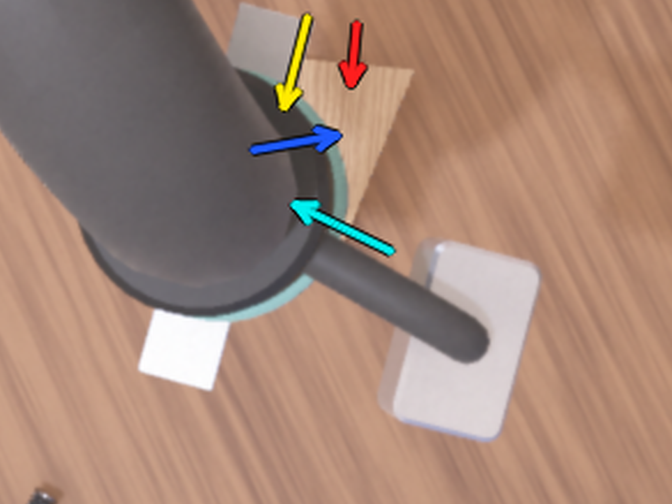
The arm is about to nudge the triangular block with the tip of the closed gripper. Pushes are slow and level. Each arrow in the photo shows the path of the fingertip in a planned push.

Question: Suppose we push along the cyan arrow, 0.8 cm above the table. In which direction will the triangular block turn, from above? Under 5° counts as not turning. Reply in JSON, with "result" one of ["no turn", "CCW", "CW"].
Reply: {"result": "CW"}
